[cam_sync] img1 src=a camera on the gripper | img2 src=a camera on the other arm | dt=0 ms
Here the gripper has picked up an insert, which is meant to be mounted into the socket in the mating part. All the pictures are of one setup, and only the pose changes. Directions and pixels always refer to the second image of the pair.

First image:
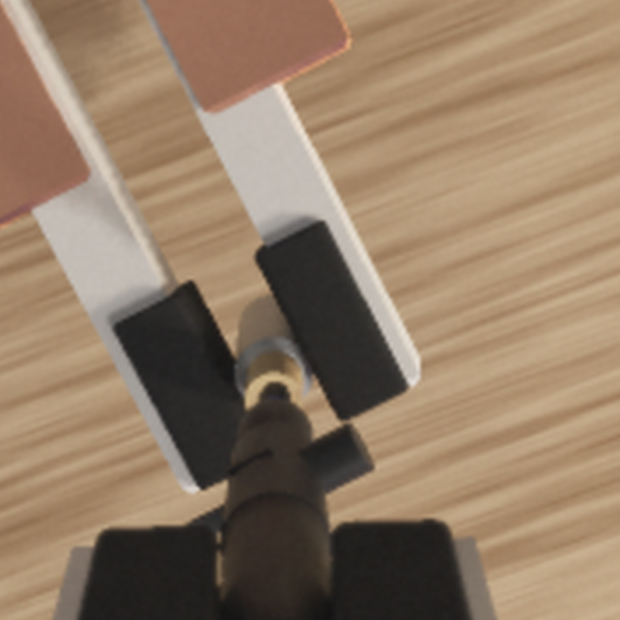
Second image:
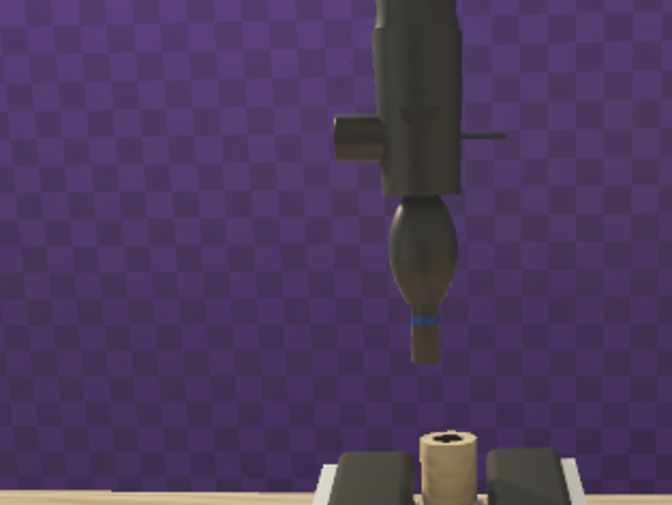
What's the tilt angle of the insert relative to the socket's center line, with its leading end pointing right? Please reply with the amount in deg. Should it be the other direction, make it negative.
0
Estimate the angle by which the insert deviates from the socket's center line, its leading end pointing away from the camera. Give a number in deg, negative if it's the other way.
0
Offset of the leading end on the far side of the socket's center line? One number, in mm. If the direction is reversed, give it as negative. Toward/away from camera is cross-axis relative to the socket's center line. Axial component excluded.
-4.3

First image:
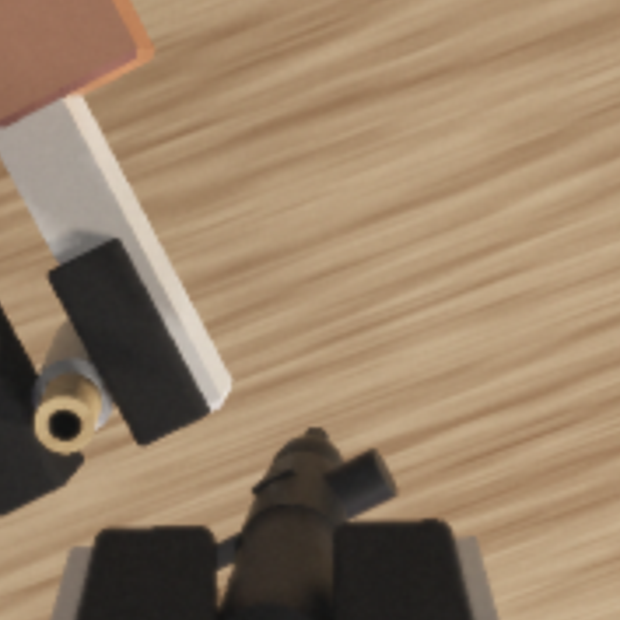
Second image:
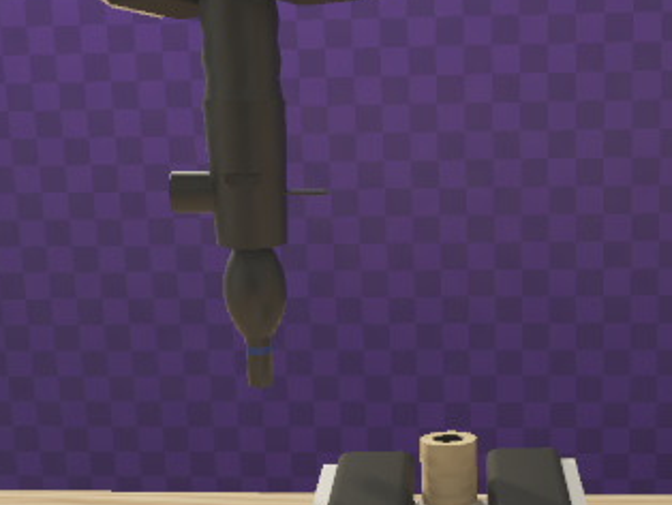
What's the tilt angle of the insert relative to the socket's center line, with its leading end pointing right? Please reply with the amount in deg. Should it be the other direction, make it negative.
-1
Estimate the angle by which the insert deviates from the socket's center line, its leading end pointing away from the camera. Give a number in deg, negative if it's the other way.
+8
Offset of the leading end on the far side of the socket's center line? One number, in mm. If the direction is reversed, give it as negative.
+17.0

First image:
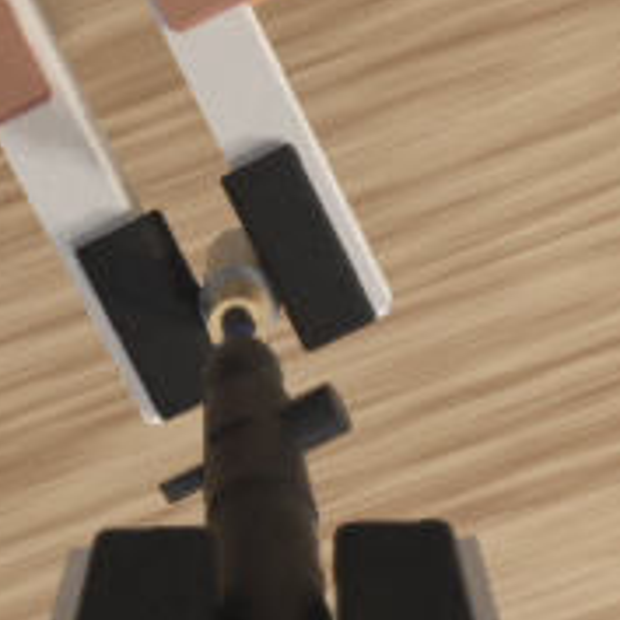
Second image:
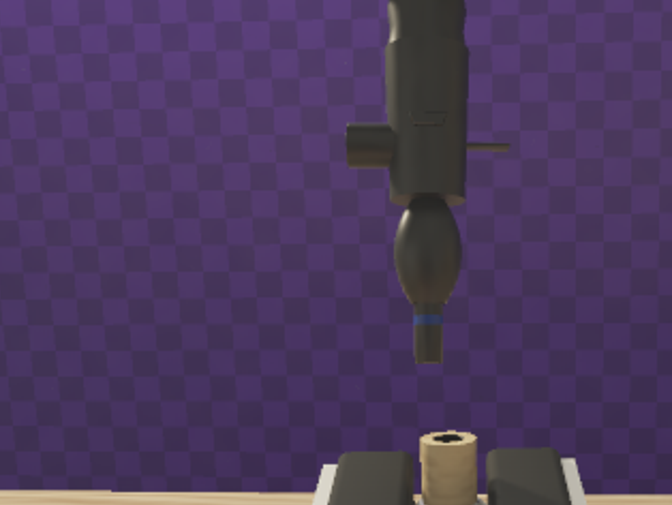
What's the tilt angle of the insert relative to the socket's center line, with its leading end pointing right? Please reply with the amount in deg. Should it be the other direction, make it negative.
-1
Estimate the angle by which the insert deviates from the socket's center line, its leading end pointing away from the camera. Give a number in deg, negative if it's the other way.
-12
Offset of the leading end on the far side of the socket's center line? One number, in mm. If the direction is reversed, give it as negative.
-4.1

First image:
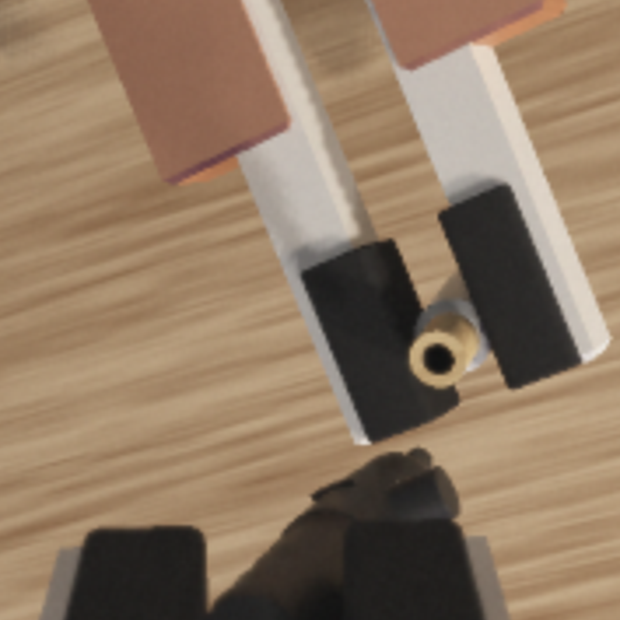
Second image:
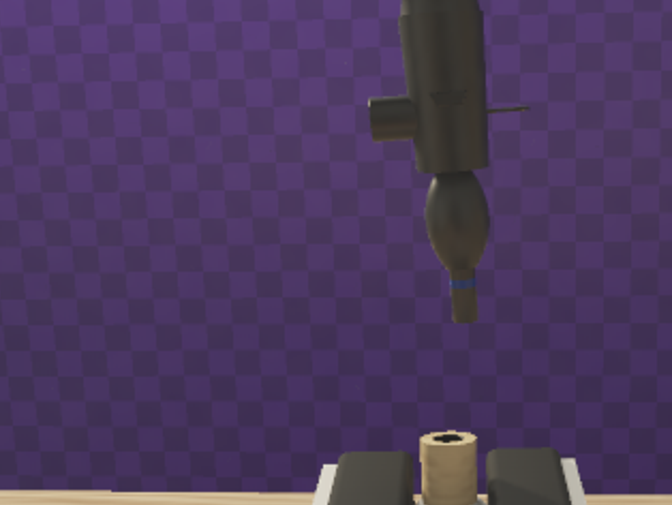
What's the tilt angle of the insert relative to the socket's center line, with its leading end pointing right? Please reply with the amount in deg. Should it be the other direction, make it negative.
+4
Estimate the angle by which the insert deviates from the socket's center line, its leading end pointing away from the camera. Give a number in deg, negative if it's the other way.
+7
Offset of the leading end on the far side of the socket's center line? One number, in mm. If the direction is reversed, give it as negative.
+7.4

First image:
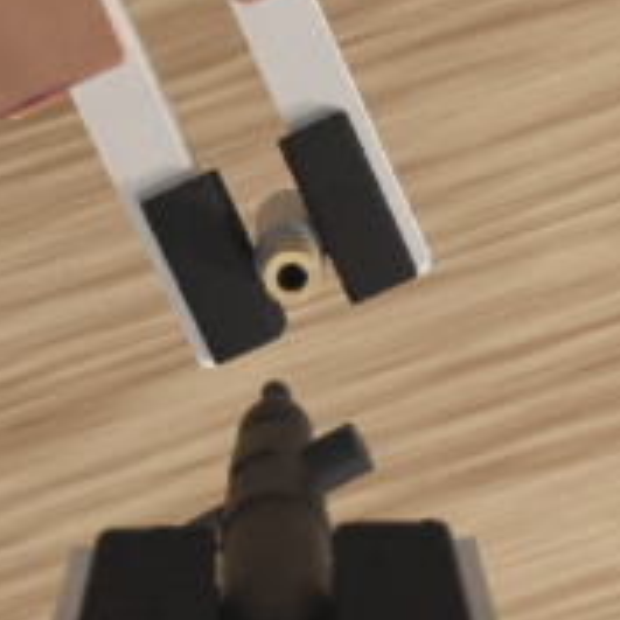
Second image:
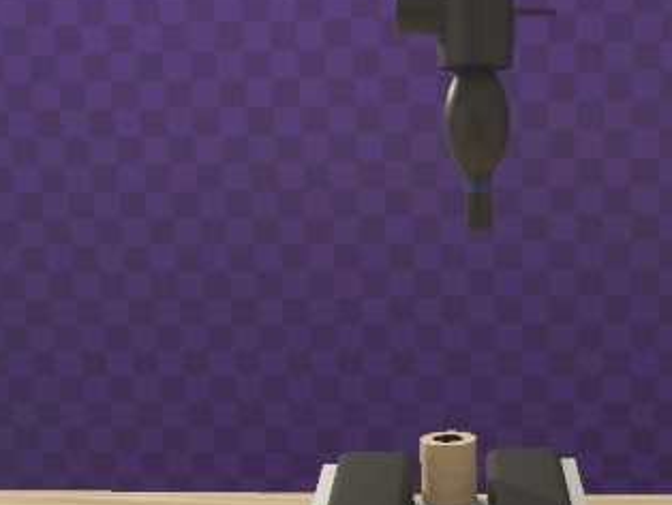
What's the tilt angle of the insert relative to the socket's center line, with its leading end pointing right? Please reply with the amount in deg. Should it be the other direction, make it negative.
0
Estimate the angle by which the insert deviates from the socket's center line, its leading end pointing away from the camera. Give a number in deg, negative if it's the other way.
0
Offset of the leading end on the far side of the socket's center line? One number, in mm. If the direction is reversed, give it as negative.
+4.6
